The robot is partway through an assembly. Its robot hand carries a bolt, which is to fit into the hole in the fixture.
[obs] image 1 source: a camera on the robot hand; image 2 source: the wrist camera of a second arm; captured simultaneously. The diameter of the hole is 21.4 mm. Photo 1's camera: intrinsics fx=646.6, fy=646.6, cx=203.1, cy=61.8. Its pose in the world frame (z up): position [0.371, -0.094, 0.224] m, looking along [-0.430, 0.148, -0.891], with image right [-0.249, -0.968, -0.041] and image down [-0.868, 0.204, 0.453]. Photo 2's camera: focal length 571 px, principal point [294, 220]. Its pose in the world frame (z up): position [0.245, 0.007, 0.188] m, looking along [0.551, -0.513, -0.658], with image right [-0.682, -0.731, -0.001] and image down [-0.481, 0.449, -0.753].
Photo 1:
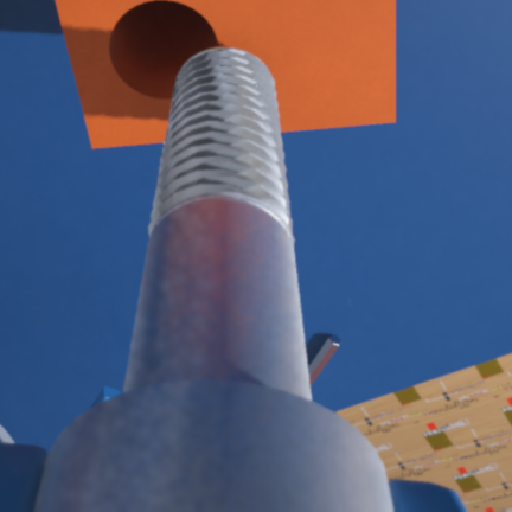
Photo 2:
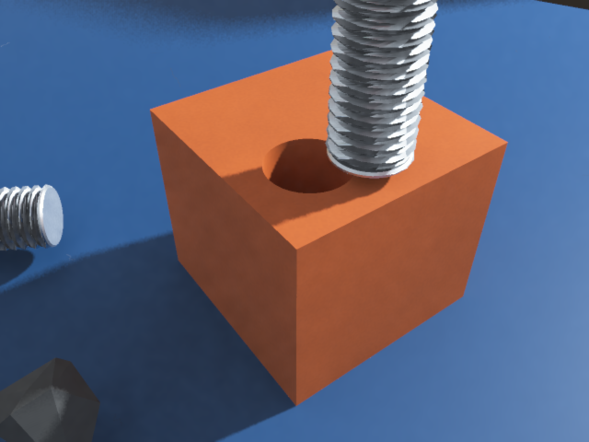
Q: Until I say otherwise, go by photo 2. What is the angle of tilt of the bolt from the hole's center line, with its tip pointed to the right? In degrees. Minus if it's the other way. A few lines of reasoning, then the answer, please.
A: Tip at [369, 154]
30 mm back along its center line: [382, 23]
If it were straight, that would be at [382, 23]
The difference has a component of 0.0 px to the right
At about 5.3 px/mm, that's 0.0 / 5.3 = 0.0 mm
Its tail end leans asin(0.0 / 30) = 0° that way
=> 0
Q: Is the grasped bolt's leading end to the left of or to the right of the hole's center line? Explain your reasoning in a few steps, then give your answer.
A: Tip at [369, 154], hole at [308, 164]
Gap along the axis ≈ 2.8 mm
Pushed straight in, it lands at [368, 164]
Its miss has a component of 59.3 px to the right
Scale that way ≈ 4.4 px/mm
Offset = 59.3 / 4.4 = 13.5 mm
=> right
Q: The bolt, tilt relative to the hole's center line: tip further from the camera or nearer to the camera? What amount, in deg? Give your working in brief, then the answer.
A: If it were straight, the bolt would be seen about 56° from end-on
It's seen about 56° from end-on
Its tail end leans 56 - 56 = 0°
=> 0°
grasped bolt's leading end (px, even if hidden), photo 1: [224, 89]
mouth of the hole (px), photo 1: [164, 51]
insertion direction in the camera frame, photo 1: [0.04, -0.45, 0.89]
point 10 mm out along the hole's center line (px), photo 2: [309, 126]
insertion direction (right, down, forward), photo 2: [0.00, 0.75, 0.66]
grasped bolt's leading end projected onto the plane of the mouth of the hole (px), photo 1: [224, 82]
